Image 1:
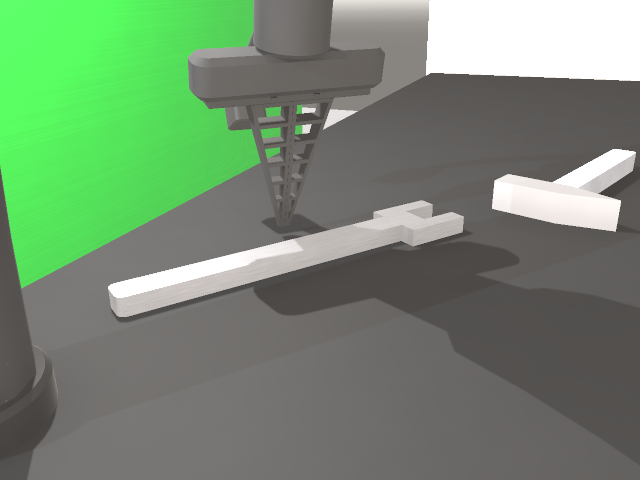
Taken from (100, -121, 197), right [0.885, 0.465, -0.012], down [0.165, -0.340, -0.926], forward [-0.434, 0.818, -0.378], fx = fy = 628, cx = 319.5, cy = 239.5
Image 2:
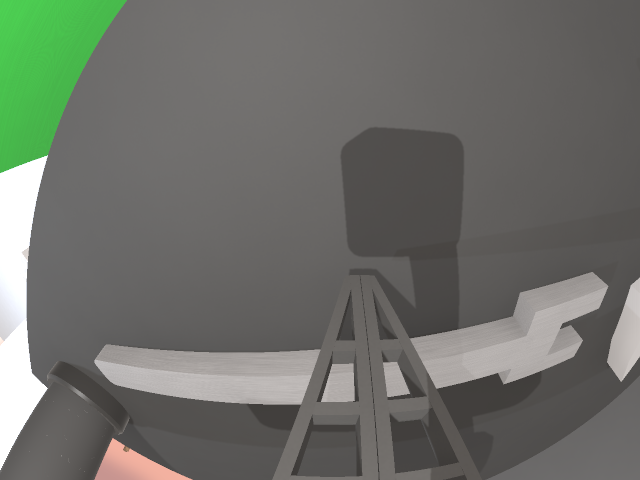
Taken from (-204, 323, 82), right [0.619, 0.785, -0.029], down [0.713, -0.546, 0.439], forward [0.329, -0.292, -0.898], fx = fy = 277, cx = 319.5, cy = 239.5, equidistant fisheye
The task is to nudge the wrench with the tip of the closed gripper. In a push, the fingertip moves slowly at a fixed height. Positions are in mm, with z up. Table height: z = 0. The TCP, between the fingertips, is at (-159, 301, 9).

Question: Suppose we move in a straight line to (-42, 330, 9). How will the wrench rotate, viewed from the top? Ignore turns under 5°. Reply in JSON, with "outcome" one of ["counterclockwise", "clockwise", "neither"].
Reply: {"outcome": "clockwise"}

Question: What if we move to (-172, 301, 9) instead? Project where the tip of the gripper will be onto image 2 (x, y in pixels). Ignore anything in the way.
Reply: (334, 250)

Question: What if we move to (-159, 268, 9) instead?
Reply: (283, 324)
